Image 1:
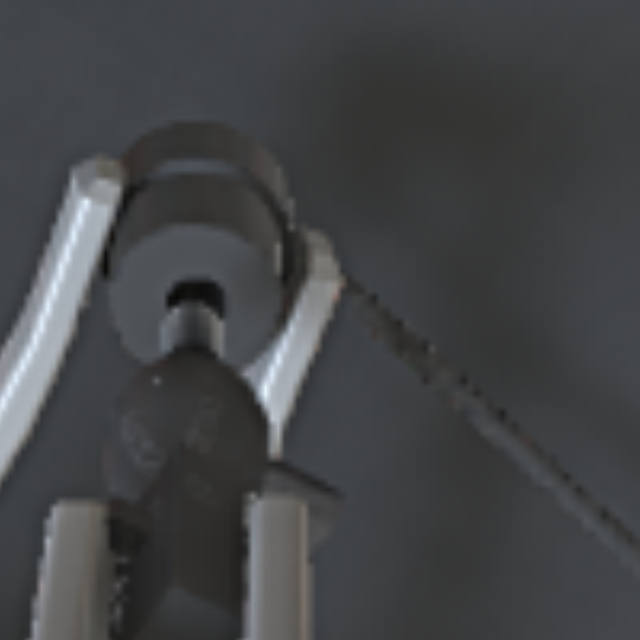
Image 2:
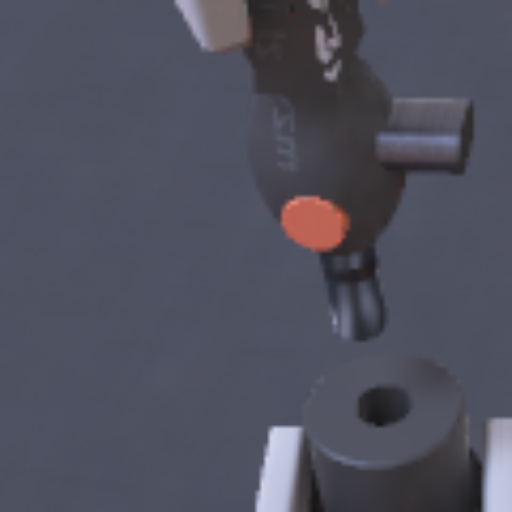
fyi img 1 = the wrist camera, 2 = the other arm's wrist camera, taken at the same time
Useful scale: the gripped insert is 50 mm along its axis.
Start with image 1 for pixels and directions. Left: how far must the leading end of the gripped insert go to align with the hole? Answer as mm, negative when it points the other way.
-0.4
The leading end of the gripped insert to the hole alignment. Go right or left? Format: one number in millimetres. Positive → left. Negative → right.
-0.4
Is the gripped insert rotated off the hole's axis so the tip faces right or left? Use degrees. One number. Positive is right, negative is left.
+1
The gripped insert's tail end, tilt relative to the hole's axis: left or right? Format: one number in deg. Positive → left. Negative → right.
+1
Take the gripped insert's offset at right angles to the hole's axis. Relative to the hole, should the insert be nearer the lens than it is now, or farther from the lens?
Farther
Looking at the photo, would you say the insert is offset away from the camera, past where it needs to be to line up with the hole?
No
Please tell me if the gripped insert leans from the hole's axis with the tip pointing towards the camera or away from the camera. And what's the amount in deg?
1 deg towards
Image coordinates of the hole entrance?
(197, 305)
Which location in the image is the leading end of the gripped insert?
(192, 327)
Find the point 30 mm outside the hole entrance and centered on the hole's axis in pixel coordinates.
(198, 460)
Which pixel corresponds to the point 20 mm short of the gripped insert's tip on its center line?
(188, 438)
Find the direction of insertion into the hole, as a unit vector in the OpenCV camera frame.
[-0.04, -0.50, 0.87]
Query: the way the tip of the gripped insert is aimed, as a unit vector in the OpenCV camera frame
[-0.02, -0.52, 0.85]
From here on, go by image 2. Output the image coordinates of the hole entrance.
(383, 405)
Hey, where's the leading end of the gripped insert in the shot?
(360, 323)
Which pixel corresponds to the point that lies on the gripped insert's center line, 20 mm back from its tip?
(331, 166)
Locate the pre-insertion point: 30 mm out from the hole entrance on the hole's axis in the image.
(345, 173)
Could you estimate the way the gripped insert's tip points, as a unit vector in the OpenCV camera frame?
[0.07, 0.69, 0.72]
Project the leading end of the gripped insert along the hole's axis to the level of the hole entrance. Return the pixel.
(372, 391)
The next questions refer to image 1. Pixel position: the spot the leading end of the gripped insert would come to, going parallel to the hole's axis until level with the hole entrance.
(192, 282)
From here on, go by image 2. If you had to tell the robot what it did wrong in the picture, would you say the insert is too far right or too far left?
I'd say it's too far left.
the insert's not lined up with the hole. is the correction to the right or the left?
to the right
